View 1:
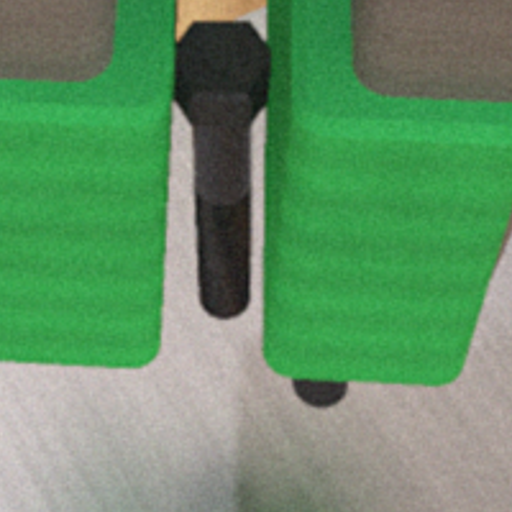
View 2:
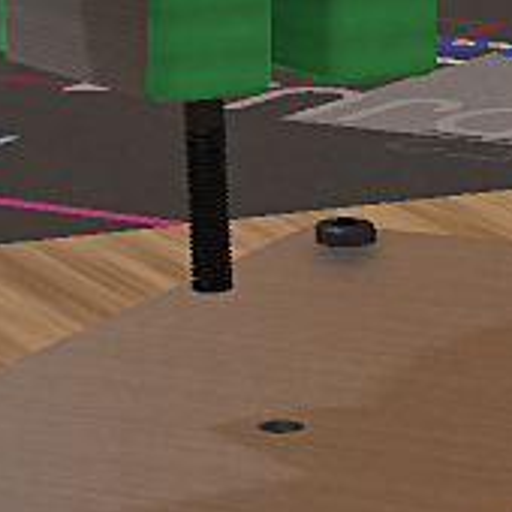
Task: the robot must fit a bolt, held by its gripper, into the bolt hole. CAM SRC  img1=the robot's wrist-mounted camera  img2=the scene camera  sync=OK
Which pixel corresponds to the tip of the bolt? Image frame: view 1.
[224, 297]

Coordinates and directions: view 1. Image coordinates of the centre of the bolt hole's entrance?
[320, 382]

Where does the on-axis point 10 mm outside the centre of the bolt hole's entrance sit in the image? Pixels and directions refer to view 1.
[331, 298]

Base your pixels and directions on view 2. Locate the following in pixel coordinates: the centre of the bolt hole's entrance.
[280, 426]

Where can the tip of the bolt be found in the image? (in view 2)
[212, 288]

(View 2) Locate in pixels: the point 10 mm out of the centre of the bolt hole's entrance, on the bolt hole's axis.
[278, 288]

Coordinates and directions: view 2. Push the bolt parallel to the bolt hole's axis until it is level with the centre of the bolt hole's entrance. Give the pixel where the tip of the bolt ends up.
[215, 442]

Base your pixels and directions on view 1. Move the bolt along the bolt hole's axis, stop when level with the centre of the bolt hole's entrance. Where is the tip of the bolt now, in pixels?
[220, 390]

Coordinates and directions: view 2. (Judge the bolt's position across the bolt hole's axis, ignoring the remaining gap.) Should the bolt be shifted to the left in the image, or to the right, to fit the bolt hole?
It should be shifted to the right.

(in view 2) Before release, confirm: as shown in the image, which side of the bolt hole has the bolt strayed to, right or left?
Left

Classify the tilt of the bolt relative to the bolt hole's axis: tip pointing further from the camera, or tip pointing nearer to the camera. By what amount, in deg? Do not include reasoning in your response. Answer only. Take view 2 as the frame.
1 deg further

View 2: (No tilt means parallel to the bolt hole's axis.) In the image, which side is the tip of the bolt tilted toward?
Right

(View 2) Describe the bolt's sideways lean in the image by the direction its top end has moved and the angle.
Left, 2°

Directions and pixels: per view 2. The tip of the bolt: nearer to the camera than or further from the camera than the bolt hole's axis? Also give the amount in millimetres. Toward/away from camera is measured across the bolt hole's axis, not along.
4 mm nearer

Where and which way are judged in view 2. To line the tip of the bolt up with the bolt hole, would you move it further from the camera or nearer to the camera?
further

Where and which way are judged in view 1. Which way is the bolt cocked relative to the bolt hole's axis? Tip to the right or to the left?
right
